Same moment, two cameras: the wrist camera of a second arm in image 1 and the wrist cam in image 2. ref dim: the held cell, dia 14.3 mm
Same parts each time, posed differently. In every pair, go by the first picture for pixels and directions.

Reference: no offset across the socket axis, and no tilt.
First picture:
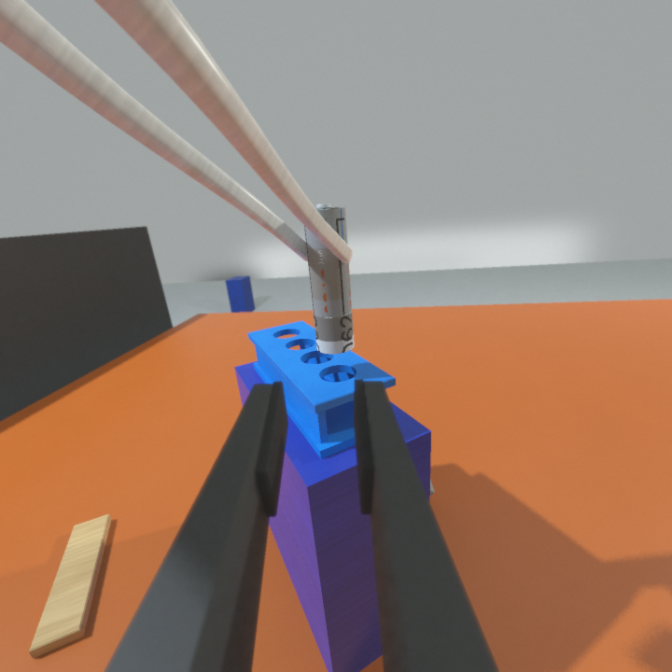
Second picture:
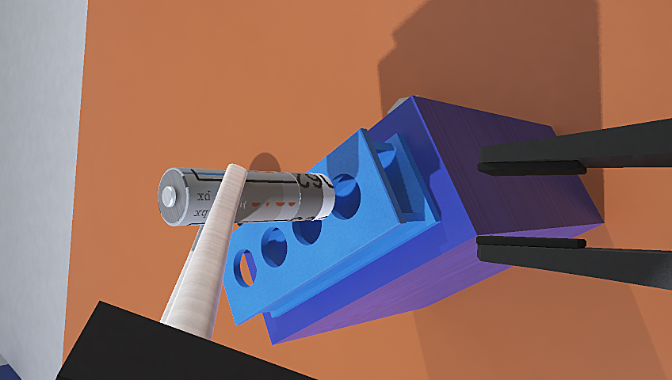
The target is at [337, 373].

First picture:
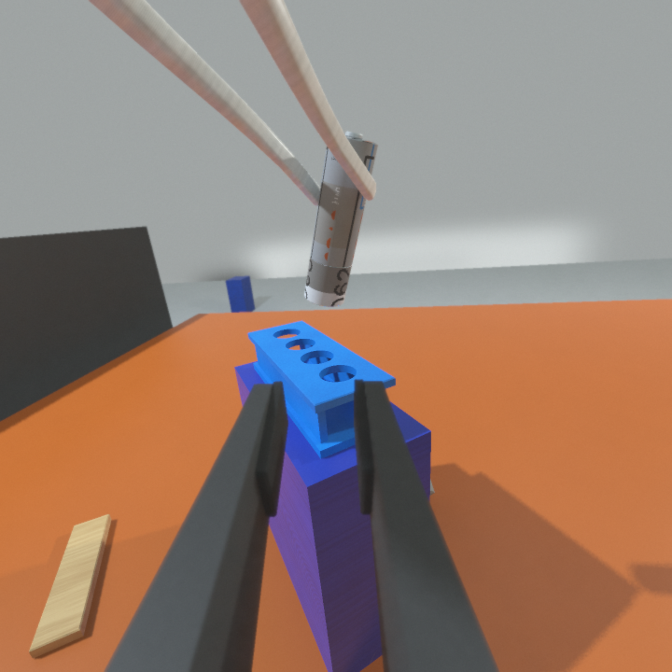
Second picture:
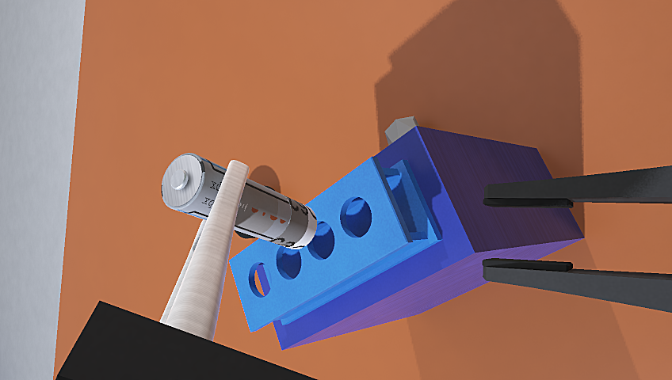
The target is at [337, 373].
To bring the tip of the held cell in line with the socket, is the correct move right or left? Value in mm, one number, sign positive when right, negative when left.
2.6
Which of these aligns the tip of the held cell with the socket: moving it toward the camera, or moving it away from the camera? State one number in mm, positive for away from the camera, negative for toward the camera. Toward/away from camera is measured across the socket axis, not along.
2.6
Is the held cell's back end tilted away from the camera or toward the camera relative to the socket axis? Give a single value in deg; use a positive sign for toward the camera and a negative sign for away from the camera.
11
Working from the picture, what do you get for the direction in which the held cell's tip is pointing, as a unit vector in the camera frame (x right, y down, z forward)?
[-0.18, 0.85, 0.50]

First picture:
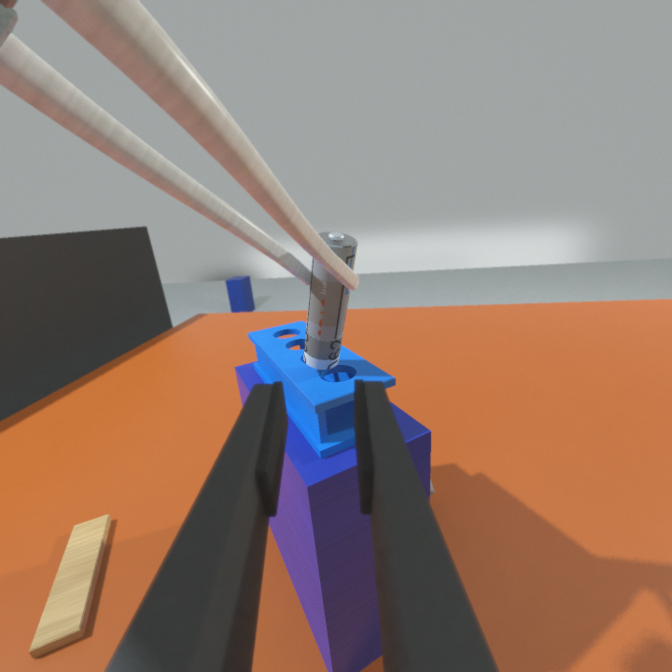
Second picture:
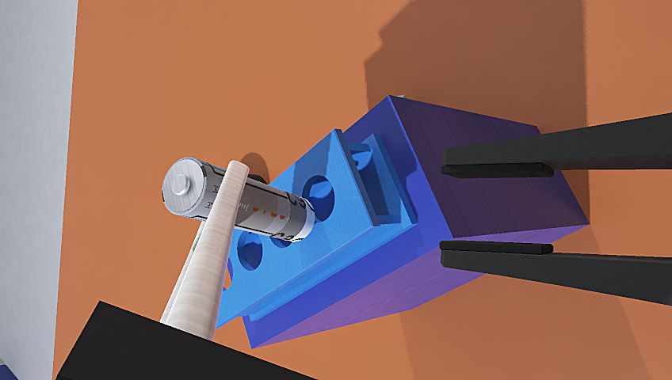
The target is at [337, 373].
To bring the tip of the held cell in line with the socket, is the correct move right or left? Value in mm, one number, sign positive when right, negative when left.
6.1
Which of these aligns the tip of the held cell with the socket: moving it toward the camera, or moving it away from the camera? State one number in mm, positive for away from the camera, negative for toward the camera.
-6.0
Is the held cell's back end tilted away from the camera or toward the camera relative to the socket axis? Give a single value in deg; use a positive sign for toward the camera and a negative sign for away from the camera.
15
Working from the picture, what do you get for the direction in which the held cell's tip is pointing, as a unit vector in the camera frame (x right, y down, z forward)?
[-0.12, 0.82, 0.56]
